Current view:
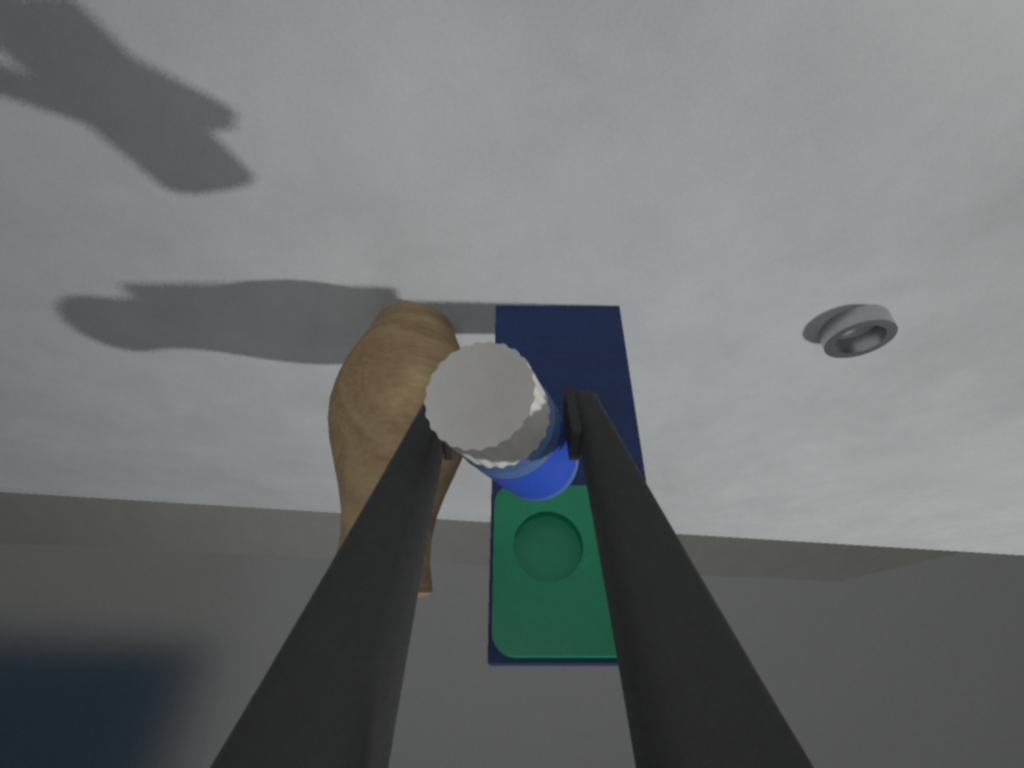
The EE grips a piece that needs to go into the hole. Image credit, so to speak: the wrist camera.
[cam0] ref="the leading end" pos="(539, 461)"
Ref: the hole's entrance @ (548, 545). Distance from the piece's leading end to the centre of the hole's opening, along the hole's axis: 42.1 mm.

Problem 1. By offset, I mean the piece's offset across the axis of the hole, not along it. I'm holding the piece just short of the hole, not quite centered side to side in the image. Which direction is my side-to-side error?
Leftward.
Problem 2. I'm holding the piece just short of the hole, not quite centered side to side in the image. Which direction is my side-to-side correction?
Rightward.
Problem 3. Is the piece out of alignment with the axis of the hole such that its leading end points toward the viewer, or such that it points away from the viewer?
Away
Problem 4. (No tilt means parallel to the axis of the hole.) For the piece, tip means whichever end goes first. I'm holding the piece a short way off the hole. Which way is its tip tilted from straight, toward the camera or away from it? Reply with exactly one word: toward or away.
away
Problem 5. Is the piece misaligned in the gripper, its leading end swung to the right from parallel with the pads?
Yes
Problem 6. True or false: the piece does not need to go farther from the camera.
True
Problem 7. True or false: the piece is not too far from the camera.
False
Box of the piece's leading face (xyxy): [508, 429, 571, 493]
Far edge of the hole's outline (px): (553, 512)
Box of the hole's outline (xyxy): [513, 511, 582, 582]
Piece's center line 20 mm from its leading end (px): (518, 438)
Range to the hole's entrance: 16.0 cm
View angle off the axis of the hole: 14°
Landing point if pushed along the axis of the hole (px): (532, 513)
